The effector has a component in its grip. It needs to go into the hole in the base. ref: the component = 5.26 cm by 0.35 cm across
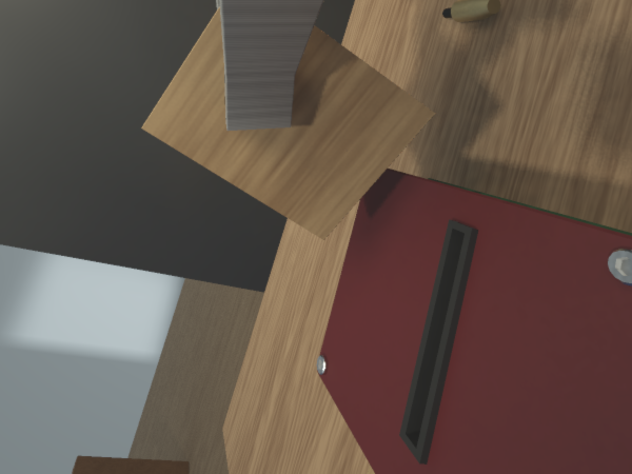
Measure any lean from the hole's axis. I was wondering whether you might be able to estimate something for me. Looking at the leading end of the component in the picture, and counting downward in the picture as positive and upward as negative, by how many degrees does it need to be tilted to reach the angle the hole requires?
-16°
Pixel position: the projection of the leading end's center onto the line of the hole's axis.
(382, 323)
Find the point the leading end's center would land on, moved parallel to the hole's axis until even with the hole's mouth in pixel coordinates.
(418, 190)
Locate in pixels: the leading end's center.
(375, 177)
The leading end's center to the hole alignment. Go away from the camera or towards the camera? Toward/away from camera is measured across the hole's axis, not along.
towards
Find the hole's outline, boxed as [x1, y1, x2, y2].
[405, 228, 464, 448]
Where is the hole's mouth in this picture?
(435, 332)
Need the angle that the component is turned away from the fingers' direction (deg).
56°
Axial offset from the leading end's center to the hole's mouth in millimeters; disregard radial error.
16 mm
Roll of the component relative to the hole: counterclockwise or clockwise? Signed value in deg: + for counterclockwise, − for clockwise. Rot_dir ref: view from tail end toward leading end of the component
-24
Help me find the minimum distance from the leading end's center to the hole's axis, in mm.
38 mm
